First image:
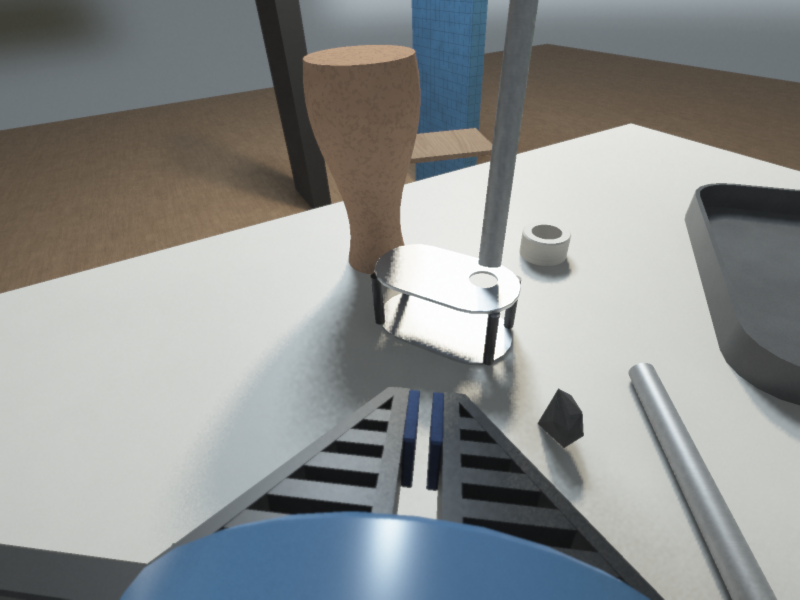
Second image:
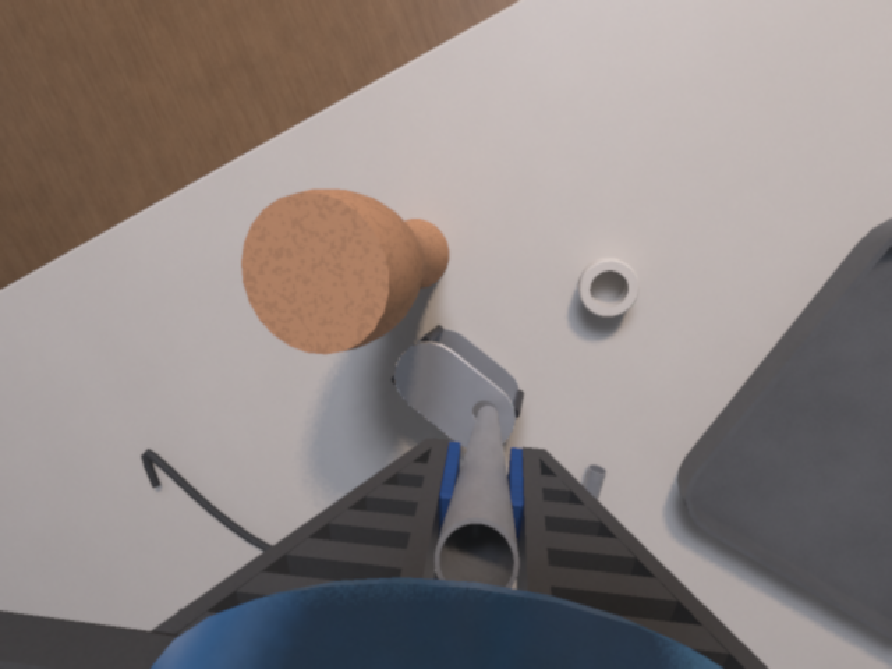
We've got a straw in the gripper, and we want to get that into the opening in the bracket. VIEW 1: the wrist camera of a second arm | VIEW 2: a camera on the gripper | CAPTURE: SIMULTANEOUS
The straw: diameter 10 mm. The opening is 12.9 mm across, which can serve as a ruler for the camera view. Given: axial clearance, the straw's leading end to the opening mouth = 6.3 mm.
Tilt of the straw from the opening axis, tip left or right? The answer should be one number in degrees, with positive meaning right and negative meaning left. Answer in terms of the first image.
-1.4
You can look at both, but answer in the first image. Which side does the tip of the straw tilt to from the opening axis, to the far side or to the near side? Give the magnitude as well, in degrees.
19.4° to the near side
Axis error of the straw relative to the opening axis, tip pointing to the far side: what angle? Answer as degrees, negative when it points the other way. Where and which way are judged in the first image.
-19.4
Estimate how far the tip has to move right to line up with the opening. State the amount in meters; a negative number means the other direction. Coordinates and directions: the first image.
-0.0019
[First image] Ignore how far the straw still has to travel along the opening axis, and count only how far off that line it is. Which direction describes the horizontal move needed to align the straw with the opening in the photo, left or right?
Left
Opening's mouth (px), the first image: (483, 278)
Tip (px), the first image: (489, 264)
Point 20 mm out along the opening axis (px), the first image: (487, 239)
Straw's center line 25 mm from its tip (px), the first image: (497, 206)
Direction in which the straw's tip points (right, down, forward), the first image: [-0.05, 0.94, 0.35]
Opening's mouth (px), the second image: (484, 412)
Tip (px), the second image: (487, 415)
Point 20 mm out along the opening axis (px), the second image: (478, 429)
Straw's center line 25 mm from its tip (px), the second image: (487, 421)
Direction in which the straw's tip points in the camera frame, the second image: [0.08, 0.05, 1.00]
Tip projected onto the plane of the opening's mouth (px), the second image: (489, 410)
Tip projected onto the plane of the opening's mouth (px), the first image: (488, 276)
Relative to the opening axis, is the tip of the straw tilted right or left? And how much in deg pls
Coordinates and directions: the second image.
1.4° left
